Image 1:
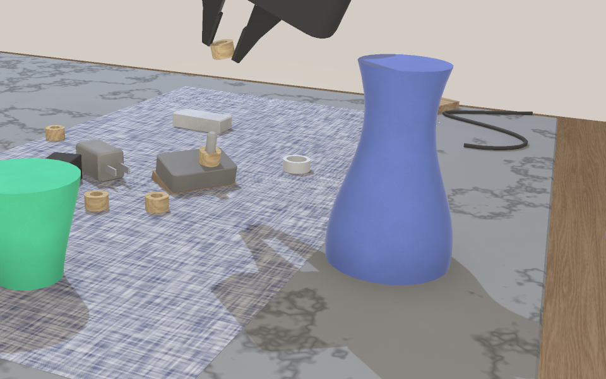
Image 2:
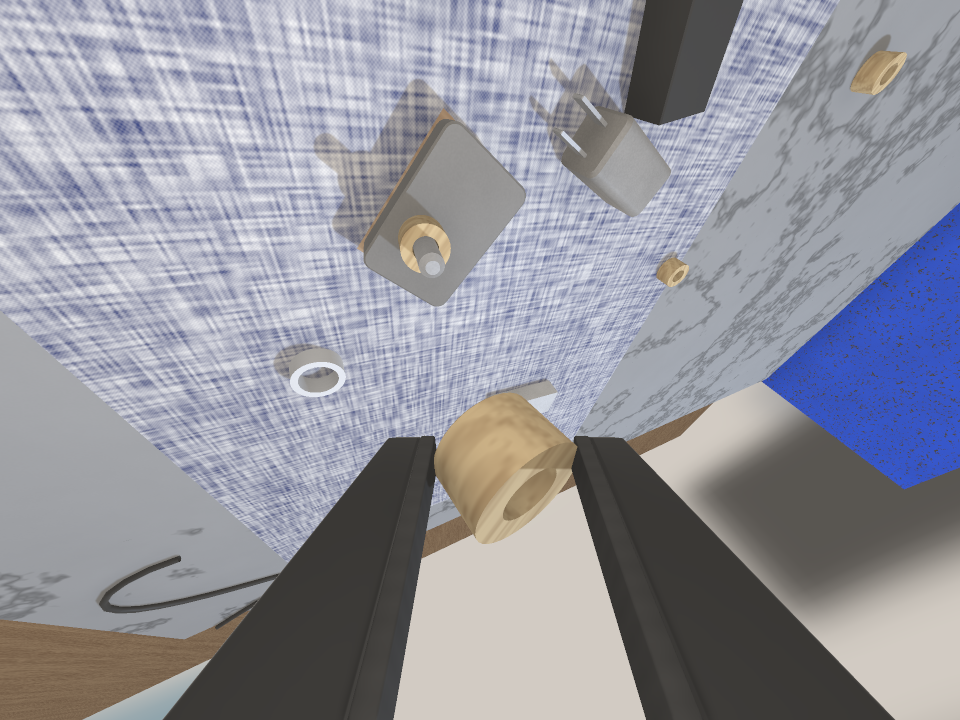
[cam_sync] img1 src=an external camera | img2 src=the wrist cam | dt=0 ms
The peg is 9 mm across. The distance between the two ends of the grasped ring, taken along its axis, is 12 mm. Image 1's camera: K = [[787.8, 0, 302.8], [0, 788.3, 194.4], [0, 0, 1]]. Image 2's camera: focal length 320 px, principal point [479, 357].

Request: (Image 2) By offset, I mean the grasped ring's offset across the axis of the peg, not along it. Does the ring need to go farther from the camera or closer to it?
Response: Farther from the camera, by 0.7 mm.
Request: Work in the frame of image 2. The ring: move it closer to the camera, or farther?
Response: Farther
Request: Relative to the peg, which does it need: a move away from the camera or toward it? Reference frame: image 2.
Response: away
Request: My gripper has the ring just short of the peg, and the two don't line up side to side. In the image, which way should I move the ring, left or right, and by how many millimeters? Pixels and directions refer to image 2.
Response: Right, 2.2 mm
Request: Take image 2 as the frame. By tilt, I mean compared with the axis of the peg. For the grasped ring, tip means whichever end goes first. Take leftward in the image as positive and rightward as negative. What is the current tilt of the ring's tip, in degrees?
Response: 18.9°
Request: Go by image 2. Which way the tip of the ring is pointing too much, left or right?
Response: It points too much to the left.
